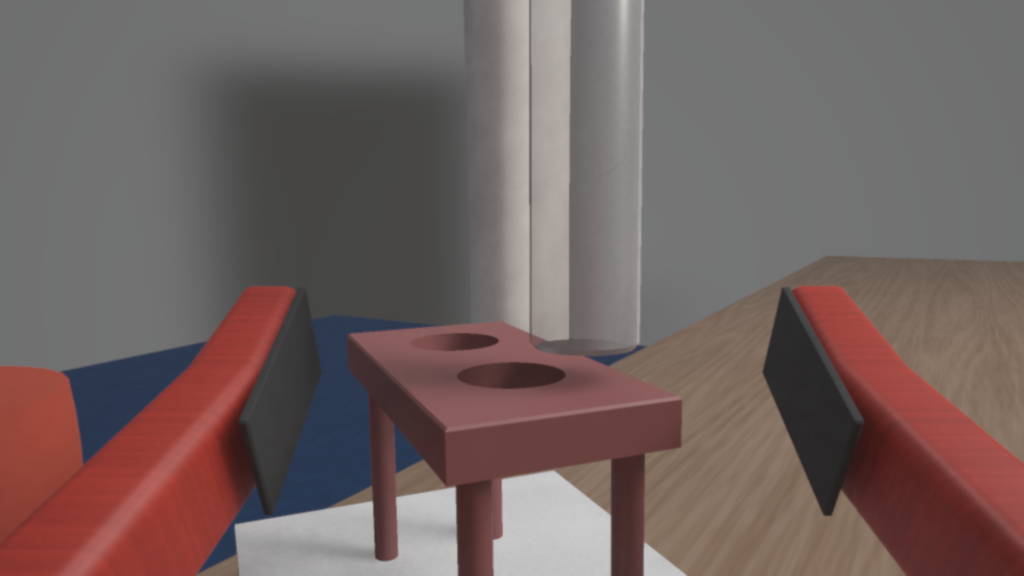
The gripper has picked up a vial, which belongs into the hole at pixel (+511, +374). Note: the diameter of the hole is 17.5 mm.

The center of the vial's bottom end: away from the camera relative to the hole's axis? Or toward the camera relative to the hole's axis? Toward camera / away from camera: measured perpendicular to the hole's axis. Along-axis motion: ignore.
Toward
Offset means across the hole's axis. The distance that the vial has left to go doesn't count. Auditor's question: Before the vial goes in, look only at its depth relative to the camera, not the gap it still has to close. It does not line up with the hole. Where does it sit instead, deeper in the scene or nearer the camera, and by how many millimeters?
Nearer the camera, 3.0 mm
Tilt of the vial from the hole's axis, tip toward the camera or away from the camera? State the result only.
Toward
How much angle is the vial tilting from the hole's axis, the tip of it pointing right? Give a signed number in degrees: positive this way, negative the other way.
-0.5
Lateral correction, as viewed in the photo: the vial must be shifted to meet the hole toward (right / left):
Left
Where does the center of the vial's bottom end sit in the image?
(584,346)
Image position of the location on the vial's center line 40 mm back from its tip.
(585,83)
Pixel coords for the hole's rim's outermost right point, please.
(565,374)
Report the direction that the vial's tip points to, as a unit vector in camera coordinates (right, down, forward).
[0.00, 1.00, 0.09]
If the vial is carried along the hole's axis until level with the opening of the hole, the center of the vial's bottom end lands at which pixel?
(584,379)
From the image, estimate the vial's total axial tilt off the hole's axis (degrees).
2.1 degrees
